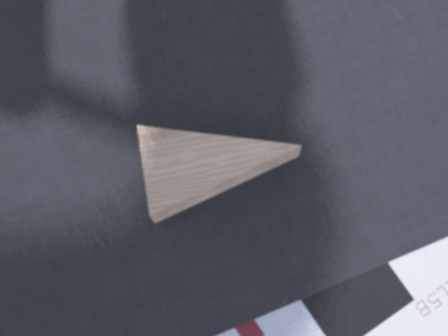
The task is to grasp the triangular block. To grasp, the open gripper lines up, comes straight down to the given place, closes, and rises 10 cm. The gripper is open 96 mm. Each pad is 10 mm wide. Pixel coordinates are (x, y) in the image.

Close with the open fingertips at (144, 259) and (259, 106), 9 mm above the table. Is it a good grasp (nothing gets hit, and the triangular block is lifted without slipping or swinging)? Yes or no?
Yes
